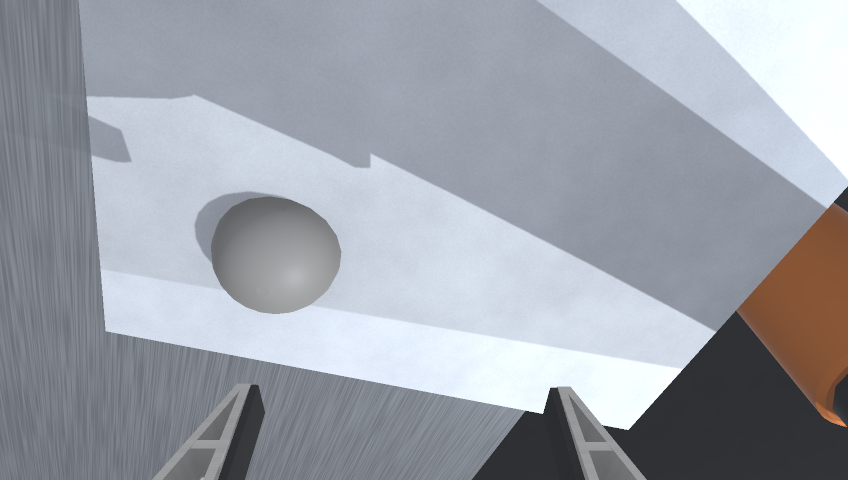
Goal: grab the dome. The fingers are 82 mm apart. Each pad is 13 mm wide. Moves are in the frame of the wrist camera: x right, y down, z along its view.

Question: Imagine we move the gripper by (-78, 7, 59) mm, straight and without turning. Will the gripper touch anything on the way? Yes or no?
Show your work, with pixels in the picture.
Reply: Path of the gripper's tip: (405, 399) to (221, 368)
Height above the table: 90 mm to 43 mm
Nothing is in the way.
Answer: No

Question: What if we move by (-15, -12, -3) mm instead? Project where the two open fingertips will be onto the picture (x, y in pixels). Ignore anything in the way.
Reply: (204, 357) and (495, 360)

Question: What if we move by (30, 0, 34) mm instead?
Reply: (378, 366) and (603, 368)

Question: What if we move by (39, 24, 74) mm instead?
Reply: (406, 397) and (590, 399)

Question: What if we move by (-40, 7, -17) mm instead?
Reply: (80, 446) and (406, 447)
